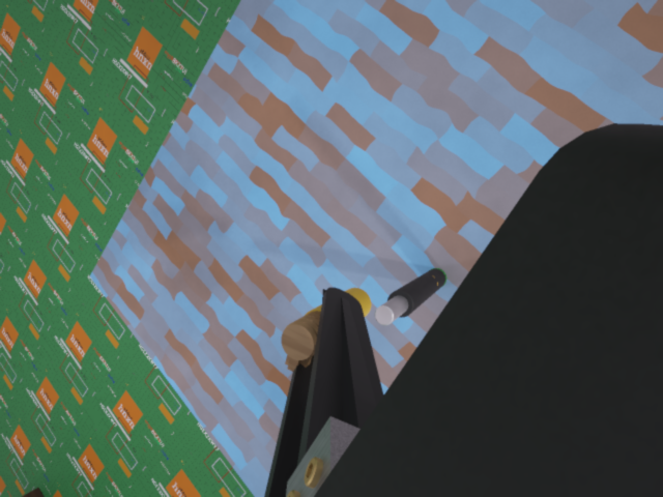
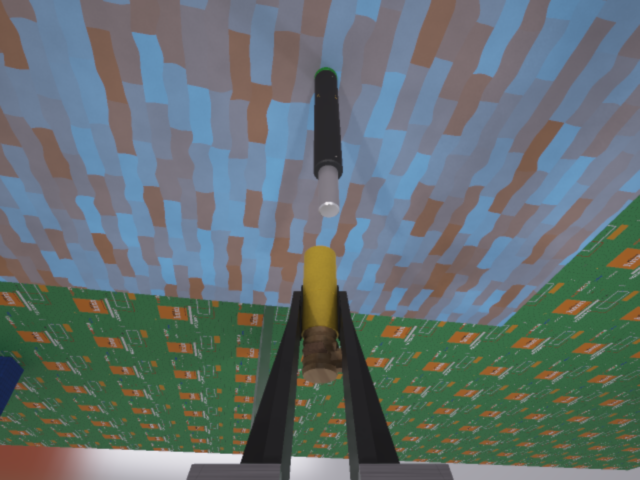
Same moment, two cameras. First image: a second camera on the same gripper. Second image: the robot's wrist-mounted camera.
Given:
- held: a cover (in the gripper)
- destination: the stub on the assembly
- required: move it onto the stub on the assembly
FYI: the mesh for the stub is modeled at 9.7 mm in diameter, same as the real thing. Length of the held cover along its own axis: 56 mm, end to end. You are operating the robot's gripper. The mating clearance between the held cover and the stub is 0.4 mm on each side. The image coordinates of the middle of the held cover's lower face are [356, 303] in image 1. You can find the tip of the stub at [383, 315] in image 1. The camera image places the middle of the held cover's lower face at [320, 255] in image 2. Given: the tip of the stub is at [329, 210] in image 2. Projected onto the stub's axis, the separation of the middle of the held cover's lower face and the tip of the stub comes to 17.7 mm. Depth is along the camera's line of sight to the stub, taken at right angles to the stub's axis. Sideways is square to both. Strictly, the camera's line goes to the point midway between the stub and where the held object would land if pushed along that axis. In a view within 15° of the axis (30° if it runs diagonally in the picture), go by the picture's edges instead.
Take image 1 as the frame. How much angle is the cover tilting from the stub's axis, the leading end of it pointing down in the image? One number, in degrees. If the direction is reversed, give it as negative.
-2

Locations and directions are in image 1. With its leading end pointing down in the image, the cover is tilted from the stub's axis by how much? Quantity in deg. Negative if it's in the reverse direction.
-2

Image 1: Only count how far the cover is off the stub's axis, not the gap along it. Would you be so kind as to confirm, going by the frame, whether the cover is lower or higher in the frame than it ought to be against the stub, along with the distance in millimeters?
Higher, 11.6 mm

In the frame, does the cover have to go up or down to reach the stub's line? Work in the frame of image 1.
It has to go down in the frame.

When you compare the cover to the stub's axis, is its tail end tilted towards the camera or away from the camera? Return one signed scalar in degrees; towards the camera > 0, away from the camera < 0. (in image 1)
1
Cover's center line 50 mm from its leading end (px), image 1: [305, 336]
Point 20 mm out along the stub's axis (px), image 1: [369, 326]
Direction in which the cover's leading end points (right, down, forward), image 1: [0.39, -0.10, 0.91]
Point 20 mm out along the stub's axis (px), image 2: [329, 244]
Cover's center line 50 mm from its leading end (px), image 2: [320, 359]
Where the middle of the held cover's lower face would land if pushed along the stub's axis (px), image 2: [319, 227]
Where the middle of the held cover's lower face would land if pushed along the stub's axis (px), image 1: [369, 295]

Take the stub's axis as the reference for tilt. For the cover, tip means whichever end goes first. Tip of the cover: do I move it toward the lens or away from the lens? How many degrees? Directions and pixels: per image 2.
Toward the lens, 3°
